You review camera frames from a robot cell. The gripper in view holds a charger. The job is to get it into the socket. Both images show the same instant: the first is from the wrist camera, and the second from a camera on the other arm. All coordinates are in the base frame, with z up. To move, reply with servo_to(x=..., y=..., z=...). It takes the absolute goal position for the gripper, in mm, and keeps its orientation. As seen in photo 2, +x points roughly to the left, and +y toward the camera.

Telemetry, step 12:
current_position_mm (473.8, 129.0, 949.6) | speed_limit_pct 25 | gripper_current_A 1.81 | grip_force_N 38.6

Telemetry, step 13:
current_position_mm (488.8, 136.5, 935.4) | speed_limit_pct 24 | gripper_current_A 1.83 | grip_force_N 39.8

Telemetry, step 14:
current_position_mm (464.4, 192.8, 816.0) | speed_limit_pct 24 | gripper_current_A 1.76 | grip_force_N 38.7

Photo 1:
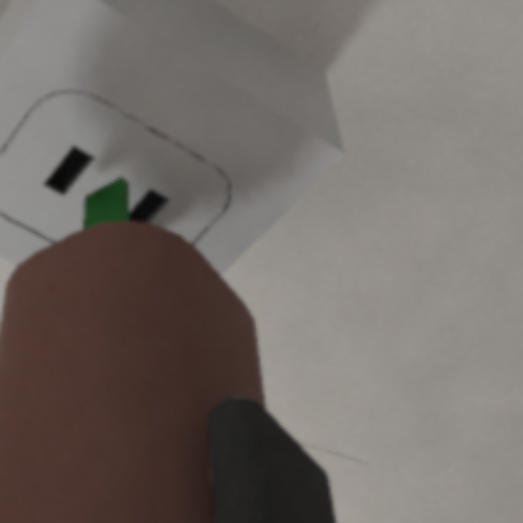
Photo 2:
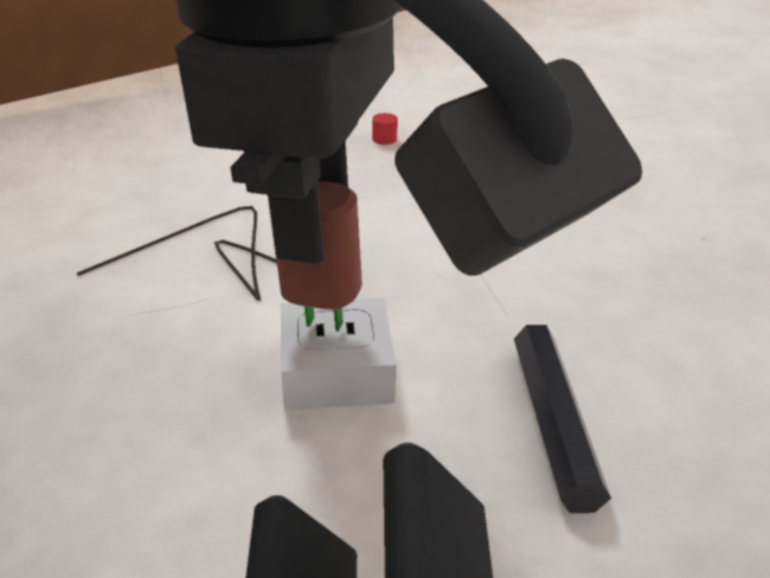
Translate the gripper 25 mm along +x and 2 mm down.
servo_to(x=489.4, y=192.8, z=814.0)

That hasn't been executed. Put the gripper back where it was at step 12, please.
servo_to(x=473.8, y=129.0, z=949.6)
